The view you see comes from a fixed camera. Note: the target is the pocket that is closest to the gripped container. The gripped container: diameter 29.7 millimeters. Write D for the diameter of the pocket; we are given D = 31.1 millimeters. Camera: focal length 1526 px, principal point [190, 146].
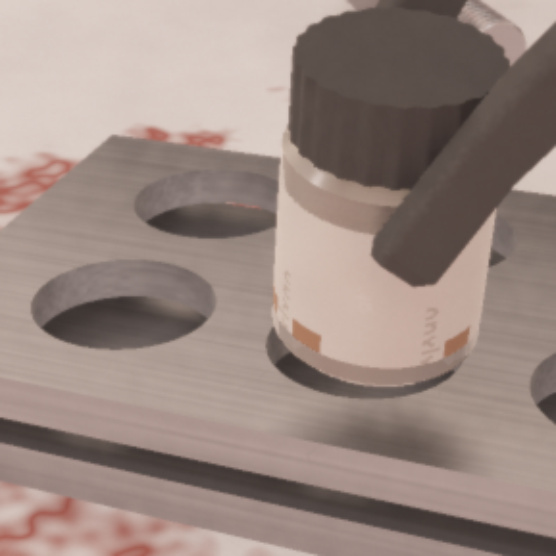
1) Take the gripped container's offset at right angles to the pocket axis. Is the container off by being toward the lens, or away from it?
Toward the lens, 14 mm.
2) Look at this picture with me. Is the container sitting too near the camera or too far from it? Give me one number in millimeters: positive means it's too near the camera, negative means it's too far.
+14 mm
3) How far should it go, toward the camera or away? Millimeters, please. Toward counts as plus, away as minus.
-14 mm
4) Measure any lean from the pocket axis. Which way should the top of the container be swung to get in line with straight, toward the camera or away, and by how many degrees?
Away from the camera, 8°
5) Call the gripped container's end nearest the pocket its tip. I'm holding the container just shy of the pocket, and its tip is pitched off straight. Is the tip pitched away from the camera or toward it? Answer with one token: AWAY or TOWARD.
AWAY
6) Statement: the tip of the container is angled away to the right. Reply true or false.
false
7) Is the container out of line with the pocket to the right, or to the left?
right
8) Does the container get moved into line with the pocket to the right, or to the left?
left
